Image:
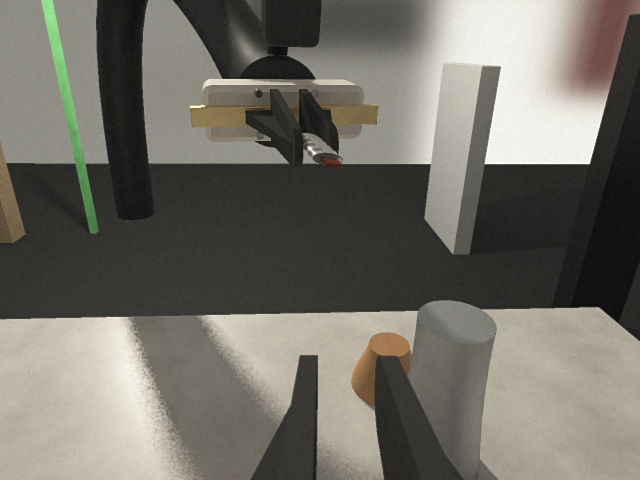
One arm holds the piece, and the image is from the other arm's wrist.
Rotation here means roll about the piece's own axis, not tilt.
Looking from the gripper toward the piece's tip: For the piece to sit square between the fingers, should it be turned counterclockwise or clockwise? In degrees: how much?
7.8° clockwise
